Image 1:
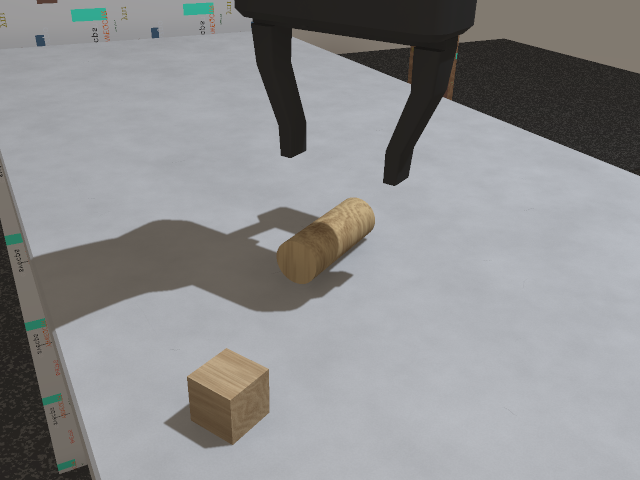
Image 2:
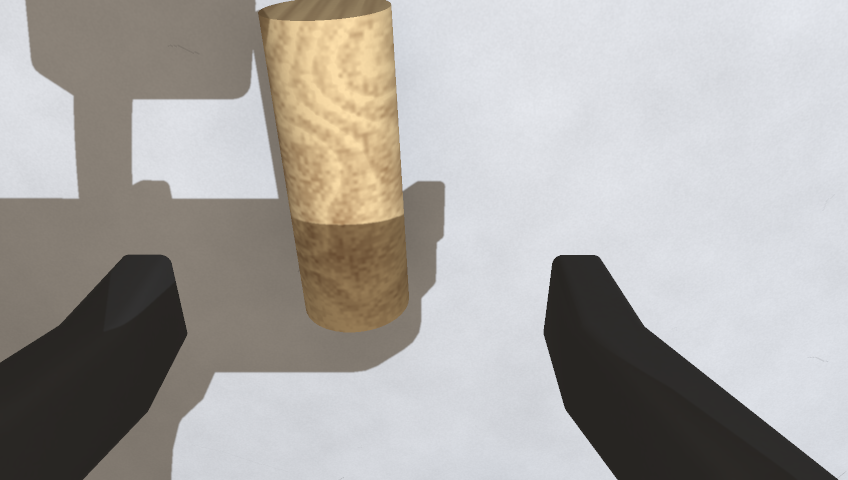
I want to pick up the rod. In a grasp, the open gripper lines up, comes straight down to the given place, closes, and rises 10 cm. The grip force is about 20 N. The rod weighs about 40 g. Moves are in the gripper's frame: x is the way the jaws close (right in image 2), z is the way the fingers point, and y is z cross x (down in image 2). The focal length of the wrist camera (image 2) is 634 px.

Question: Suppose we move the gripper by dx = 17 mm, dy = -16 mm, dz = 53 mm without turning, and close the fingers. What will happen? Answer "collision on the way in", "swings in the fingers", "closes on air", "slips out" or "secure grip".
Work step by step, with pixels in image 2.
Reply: Open fingertips: (304, 126) and (584, 127)
Their height above the table: 21 mm
Way in: a finger hits the rod at (295, 104).
Answer: collision on the way in
